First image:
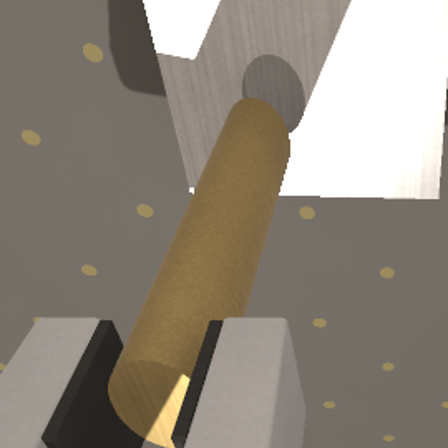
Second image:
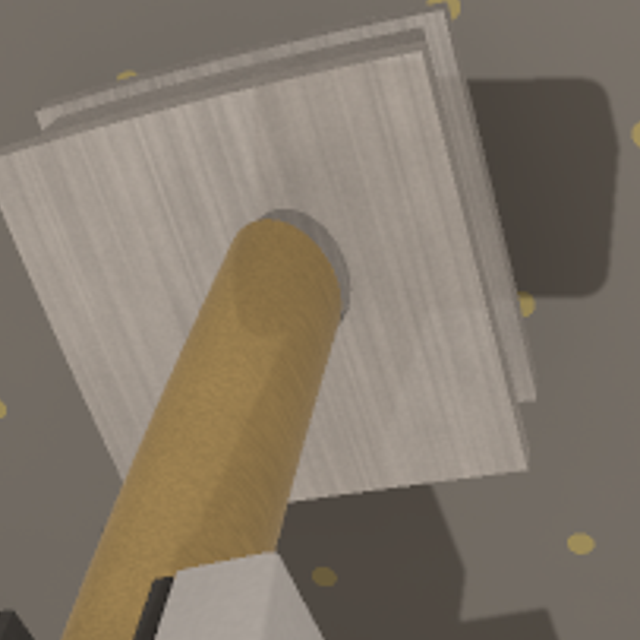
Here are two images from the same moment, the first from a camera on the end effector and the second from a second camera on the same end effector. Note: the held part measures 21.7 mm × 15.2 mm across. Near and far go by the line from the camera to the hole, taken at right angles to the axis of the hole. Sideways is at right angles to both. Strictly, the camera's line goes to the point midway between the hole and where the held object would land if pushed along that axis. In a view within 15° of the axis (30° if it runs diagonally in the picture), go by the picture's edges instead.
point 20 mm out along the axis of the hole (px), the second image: (265, 343)
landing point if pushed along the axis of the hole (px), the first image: (266, 112)
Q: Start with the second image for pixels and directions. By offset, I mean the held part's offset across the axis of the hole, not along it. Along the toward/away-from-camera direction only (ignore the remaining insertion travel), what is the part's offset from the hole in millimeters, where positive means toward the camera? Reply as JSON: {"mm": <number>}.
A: {"mm": 5}
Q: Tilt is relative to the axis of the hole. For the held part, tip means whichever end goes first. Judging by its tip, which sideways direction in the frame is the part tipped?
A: Left
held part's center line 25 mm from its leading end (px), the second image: (245, 390)
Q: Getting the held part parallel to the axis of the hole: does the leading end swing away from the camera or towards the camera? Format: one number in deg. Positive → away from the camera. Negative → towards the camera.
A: 0
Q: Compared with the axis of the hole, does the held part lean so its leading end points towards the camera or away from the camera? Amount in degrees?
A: 0 degrees
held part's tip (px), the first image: (258, 140)
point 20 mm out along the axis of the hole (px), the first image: (262, 139)
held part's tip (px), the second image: (284, 287)
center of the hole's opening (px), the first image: (273, 97)
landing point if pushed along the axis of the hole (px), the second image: (305, 245)
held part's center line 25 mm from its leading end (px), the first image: (238, 197)
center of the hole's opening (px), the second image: (298, 274)
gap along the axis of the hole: 13 mm
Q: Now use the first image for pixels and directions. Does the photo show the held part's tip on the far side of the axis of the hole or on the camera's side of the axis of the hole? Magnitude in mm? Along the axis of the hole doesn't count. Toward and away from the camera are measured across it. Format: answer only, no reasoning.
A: 5 mm to the far side
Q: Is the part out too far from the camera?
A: Yes
